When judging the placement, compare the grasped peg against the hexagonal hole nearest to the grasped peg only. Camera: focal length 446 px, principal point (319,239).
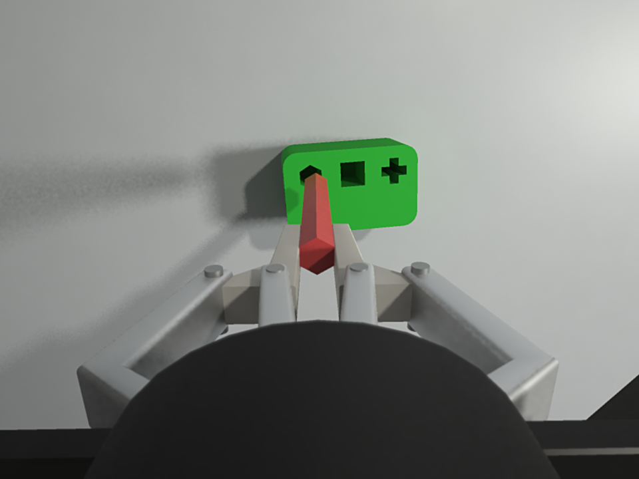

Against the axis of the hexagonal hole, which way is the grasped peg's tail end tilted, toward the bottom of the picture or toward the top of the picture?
down

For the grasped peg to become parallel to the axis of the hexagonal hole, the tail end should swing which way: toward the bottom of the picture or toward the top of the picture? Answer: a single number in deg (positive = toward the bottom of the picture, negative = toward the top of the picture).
-2

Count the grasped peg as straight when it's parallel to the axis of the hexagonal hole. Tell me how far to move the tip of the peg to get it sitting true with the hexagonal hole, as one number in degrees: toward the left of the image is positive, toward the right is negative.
5°

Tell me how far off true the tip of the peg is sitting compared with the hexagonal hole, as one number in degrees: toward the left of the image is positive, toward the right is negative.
-5°

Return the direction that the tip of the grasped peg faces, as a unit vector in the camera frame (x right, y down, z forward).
[-0.01, -0.35, 0.94]

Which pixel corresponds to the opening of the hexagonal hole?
(310,177)

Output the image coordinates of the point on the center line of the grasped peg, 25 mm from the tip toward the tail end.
(316,198)

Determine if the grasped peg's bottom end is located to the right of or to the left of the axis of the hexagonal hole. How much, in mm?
0.6 mm right

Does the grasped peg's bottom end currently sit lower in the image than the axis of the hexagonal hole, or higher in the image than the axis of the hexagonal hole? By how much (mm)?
0.0 mm

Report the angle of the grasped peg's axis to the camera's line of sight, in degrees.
13

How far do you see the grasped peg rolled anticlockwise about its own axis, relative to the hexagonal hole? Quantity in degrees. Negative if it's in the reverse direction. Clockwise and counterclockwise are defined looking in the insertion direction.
-3

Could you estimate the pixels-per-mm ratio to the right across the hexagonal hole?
1.9

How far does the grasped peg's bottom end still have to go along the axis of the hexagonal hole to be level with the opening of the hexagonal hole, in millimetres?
Unclear when looking along the axis: roughly 5 to 30 mm. A look from the side would help.

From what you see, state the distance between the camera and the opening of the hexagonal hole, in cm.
23.8 cm

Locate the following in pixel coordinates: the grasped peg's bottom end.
(315,185)
